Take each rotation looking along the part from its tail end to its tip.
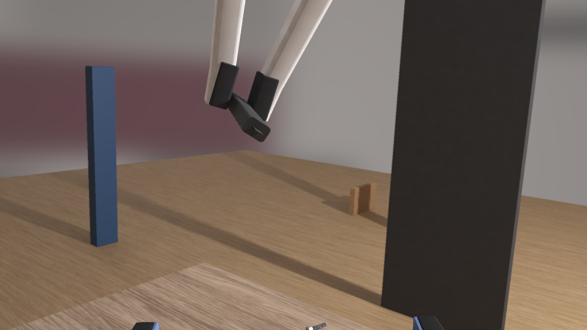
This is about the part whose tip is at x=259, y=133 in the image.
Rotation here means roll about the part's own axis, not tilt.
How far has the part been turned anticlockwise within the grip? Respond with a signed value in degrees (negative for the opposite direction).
17

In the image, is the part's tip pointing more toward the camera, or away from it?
toward
